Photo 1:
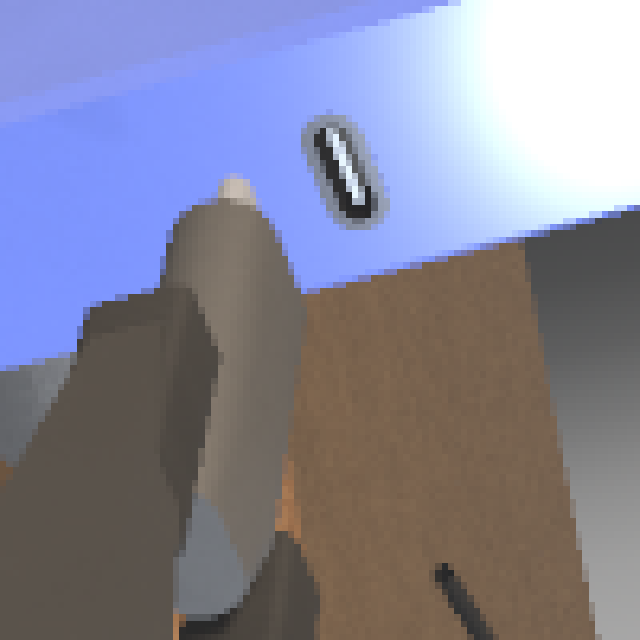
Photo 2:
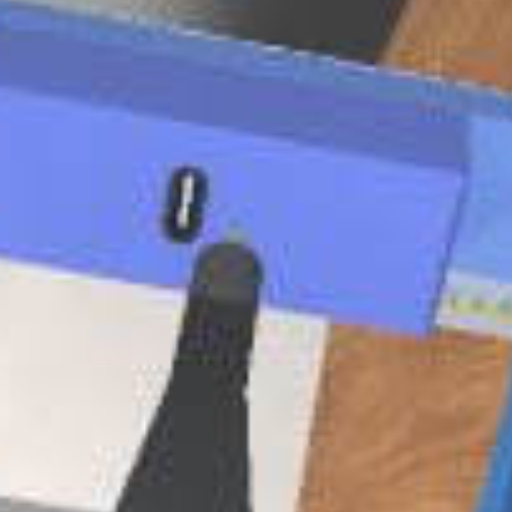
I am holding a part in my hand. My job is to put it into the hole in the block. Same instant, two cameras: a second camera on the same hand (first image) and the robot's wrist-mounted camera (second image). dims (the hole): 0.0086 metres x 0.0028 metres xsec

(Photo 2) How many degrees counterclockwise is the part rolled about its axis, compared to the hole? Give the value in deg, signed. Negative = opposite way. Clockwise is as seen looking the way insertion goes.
-1
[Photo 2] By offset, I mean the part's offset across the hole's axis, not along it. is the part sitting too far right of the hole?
yes
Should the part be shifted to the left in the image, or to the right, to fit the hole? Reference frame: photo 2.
It should be shifted to the left.
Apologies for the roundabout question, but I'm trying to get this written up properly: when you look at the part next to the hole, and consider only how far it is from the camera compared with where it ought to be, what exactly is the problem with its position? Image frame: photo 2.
It's too far from the camera
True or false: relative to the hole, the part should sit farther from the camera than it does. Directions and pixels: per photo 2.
False
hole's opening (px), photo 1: [345, 172]
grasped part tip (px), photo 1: [248, 222]
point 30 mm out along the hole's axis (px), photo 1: [320, 419]
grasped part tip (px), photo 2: [230, 256]
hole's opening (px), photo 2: [185, 205]
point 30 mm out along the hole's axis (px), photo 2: [153, 338]
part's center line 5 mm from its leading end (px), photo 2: [226, 279]
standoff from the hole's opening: 6.7 mm
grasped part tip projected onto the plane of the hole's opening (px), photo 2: [235, 229]
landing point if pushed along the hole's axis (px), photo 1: [256, 173]
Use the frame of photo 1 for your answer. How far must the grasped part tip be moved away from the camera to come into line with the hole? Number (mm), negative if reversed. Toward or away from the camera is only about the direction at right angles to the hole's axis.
-1.0
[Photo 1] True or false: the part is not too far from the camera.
False
